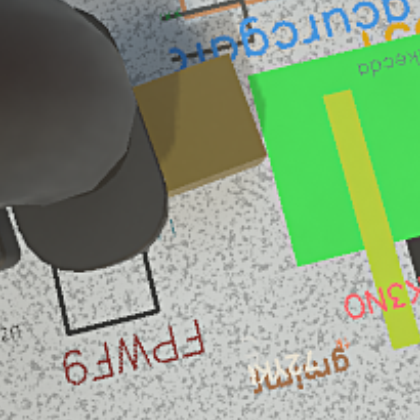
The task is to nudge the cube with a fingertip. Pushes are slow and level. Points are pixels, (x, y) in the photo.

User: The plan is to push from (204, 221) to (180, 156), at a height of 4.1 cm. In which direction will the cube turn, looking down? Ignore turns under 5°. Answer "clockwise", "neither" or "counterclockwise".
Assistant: clockwise

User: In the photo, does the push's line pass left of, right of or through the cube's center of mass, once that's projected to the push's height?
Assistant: Left of it

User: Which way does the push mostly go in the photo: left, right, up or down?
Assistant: up
